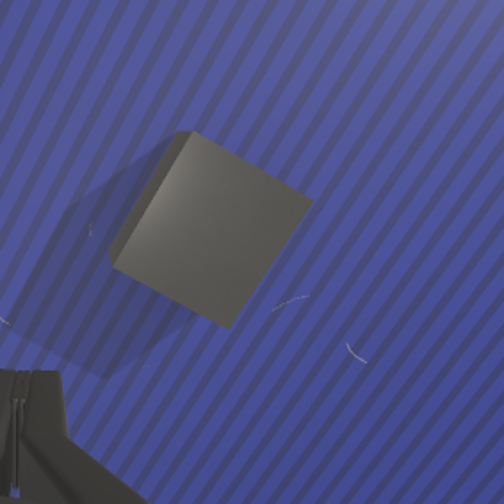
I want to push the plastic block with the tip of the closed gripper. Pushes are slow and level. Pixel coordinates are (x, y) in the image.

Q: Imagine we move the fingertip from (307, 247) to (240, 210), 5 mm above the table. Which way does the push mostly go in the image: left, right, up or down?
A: left

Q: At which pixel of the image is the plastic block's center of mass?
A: (202, 227)

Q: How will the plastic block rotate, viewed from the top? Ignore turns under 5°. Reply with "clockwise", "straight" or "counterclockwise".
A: counterclockwise
